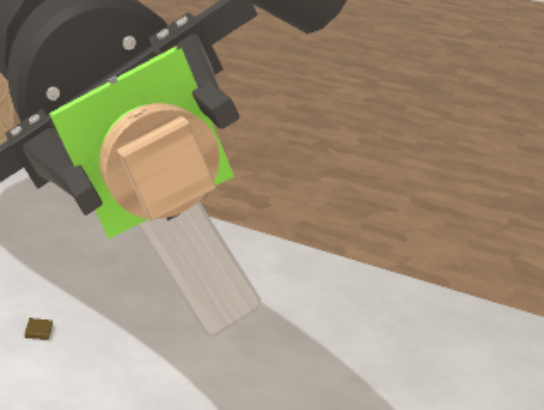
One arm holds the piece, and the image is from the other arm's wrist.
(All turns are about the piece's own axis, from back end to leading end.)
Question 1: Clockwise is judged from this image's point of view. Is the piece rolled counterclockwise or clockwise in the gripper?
Clockwise

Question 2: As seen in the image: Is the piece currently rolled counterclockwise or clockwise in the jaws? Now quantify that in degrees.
Clockwise, 5°

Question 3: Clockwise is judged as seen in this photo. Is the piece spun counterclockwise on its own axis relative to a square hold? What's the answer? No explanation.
No
